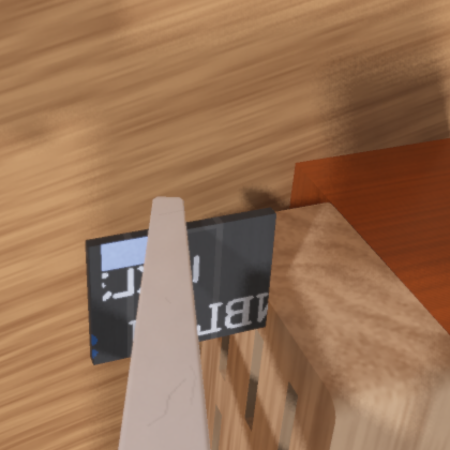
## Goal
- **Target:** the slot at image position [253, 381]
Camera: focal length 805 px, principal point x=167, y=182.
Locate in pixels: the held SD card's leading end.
x=269, y=269
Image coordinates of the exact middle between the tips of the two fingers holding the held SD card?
x=167, y=267
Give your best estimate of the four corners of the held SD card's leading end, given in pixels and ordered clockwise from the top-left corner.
x=271, y=207, x=277, y=213, x=266, y=326, x=261, y=319
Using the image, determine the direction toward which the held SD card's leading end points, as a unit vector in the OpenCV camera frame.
[0.95, -0.15, 0.29]
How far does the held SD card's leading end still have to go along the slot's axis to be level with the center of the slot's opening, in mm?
1.8 mm
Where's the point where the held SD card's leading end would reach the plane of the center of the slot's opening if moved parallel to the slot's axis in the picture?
x=278, y=267
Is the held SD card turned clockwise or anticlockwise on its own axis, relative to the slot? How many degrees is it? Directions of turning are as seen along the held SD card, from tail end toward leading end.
3.2 degrees anticlockwise
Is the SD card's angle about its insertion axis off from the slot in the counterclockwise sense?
Yes.
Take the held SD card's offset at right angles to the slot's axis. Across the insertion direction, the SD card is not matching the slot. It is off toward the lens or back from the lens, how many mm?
Toward the lens, 25.6 mm.
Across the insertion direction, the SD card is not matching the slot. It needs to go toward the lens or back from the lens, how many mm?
Back from the lens, 25.6 mm.
